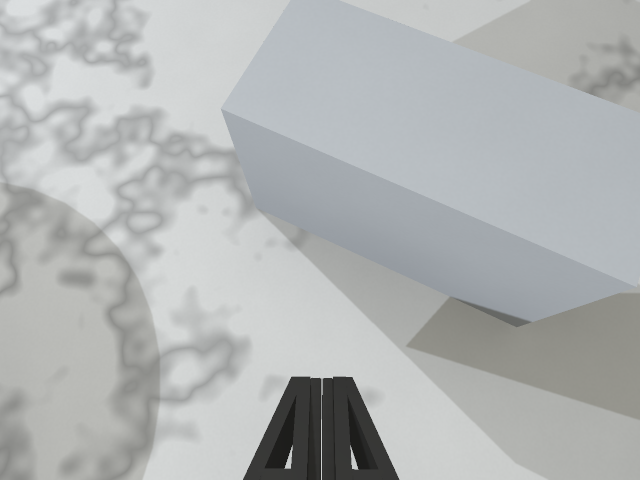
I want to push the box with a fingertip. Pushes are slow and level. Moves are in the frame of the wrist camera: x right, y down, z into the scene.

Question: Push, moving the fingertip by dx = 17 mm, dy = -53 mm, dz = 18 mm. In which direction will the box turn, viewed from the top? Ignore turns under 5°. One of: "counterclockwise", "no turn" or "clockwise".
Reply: clockwise

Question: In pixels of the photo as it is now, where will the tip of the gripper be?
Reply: (383, 172)

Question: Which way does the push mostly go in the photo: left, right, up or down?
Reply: up

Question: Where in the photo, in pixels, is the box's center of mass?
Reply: (421, 176)

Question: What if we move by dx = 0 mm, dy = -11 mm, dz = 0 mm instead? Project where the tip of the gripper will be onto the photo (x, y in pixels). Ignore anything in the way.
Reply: (321, 346)

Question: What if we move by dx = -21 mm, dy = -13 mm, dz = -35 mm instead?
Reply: (187, 385)
